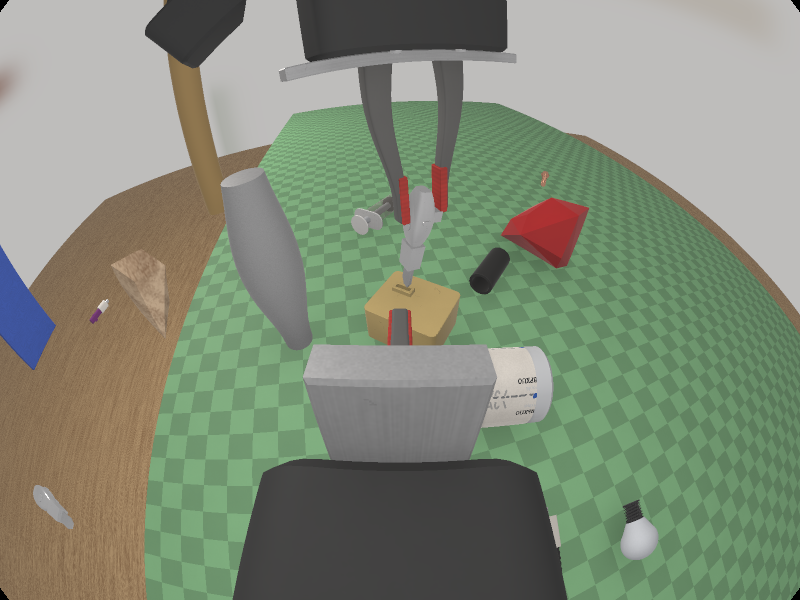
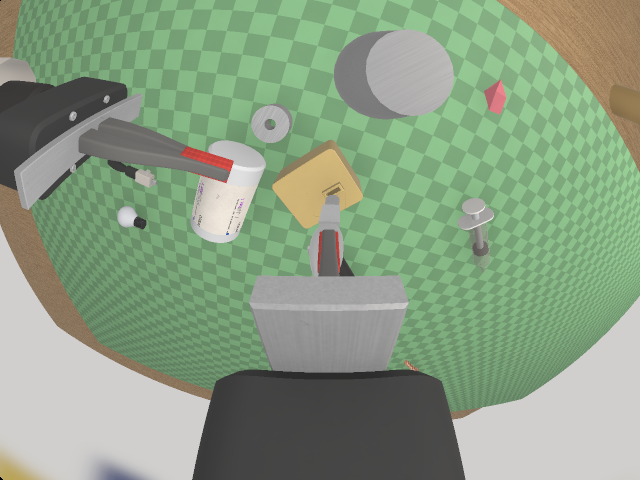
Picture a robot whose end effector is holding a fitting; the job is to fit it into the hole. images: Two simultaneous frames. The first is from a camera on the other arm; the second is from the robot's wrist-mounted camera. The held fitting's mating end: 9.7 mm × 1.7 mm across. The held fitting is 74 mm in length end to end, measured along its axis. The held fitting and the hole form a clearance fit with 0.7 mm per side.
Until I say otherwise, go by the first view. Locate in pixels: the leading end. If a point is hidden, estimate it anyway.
(405, 285)
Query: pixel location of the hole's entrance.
(403, 287)
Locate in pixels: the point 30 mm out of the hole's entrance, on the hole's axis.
(402, 253)
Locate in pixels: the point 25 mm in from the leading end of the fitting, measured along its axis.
(410, 257)
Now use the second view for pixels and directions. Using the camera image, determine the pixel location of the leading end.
(333, 195)
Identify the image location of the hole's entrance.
(333, 192)
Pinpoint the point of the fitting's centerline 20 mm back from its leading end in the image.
(331, 211)
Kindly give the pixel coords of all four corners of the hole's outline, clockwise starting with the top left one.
(325, 194), (338, 187), (340, 190), (327, 197)
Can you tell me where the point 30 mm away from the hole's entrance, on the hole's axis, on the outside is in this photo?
(332, 212)
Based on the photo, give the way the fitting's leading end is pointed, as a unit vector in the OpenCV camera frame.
[0.08, -0.68, 0.73]
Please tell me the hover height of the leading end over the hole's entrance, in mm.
1
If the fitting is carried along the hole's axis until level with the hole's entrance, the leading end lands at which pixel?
(333, 194)
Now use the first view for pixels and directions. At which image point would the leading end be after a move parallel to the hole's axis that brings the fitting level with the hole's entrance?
(405, 286)
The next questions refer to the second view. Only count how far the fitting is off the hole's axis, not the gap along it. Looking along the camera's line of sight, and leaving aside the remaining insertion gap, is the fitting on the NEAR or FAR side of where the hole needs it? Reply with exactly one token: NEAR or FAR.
FAR
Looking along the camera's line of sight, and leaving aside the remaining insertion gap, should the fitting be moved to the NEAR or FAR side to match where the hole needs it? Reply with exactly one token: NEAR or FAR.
NEAR
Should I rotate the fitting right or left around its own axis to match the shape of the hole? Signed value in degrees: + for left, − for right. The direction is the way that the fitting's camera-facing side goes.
32
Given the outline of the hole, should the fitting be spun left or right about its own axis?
Left
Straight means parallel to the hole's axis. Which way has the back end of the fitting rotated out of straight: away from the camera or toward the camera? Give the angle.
Away from the camera, 8°
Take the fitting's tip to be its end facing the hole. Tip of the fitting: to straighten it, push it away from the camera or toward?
Away
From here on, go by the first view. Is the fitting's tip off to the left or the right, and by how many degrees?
The left, 8°
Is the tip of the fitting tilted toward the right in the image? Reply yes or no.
no
